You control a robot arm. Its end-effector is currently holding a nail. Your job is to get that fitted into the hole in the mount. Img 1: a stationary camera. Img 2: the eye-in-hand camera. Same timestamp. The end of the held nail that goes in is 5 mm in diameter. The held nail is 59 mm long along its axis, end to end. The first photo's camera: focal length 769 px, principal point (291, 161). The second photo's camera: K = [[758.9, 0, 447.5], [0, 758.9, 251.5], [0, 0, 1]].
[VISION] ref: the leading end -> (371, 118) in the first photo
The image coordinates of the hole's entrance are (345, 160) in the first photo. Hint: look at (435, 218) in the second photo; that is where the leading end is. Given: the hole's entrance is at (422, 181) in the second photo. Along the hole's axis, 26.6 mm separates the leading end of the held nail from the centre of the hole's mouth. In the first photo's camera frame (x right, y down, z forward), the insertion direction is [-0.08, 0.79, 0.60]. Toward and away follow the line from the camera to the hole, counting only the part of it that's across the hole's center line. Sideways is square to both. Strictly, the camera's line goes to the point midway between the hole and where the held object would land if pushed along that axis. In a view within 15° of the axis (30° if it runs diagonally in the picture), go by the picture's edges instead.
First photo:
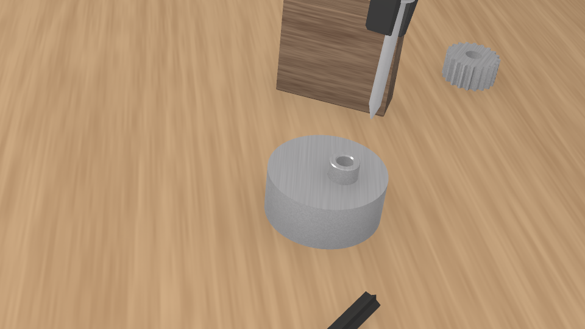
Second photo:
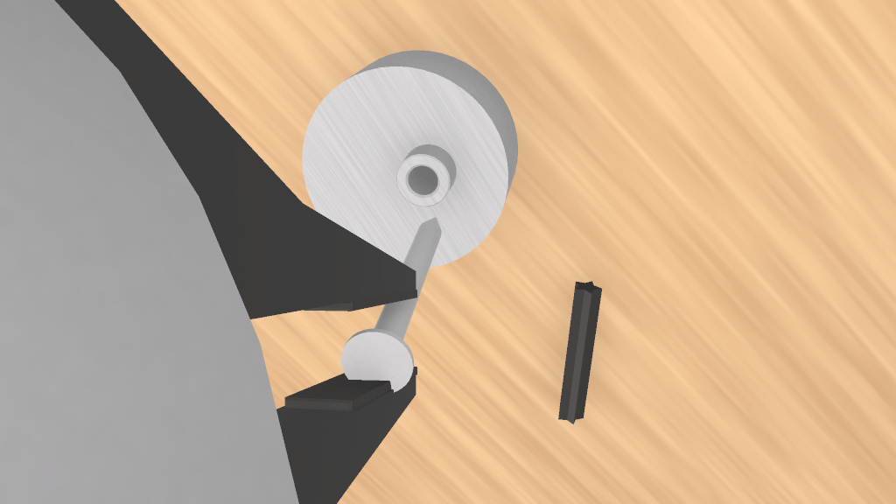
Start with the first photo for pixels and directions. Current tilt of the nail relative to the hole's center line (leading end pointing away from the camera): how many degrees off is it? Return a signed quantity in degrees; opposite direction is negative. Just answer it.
1
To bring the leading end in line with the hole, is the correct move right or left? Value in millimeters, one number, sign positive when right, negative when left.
-8.3
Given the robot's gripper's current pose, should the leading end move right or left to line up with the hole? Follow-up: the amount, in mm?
Left, 8.3 mm
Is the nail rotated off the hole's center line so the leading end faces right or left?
Left
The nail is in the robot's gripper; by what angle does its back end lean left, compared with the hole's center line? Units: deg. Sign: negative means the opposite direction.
-3
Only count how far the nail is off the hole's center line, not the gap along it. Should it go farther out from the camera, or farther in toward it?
Farther out from the camera, 3.1 mm.
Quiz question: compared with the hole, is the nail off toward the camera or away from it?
Toward it
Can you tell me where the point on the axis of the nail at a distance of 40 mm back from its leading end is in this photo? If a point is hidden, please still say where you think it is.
(391, 37)
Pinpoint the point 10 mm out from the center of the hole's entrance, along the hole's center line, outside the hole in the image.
(347, 142)
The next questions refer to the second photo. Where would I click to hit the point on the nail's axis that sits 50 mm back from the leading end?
(388, 333)
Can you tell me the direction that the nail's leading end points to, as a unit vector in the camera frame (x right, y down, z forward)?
[0.13, -0.41, 0.90]
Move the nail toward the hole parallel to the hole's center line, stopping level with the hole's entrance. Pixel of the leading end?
(456, 179)
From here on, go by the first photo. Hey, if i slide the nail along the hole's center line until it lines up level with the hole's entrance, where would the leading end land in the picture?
(362, 167)
